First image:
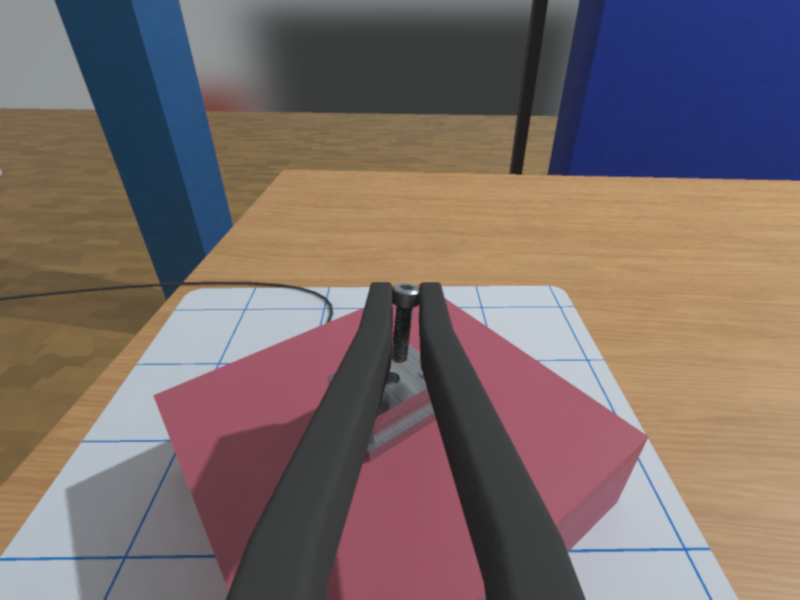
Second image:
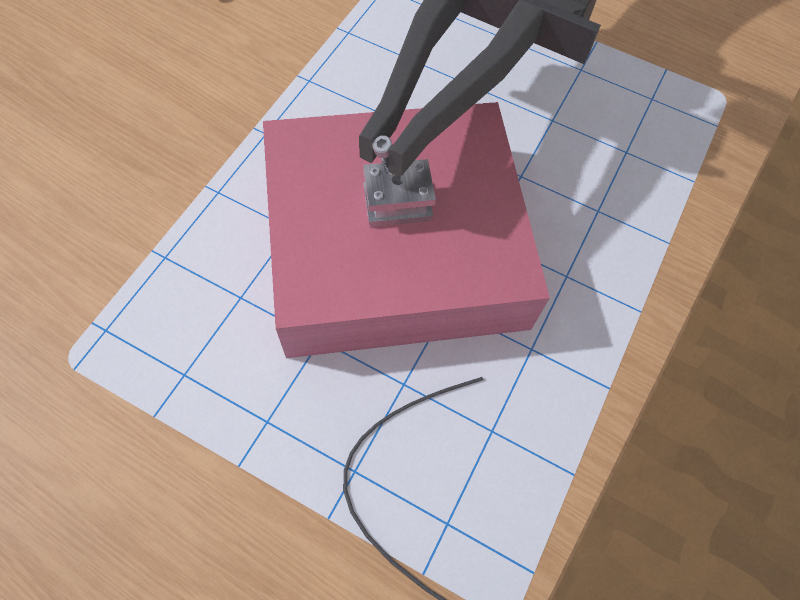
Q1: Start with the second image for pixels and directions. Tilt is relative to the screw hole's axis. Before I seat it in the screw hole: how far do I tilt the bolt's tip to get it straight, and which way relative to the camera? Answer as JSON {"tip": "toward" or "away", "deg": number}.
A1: {"tip": "toward", "deg": 9}

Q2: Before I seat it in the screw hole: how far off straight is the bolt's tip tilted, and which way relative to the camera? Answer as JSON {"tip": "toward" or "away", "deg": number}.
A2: {"tip": "away", "deg": 9}

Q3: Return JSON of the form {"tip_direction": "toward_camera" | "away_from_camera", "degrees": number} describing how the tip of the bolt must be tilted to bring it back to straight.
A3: {"tip_direction": "toward_camera", "degrees": 9}

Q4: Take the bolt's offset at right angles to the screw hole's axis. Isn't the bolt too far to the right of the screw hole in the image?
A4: No

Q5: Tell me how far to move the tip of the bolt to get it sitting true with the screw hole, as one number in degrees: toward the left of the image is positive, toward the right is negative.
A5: 11°

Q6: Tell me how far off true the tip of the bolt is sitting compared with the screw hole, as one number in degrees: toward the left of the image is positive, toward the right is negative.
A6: -11°

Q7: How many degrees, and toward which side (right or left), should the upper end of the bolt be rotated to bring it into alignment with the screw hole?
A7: 11° to the right
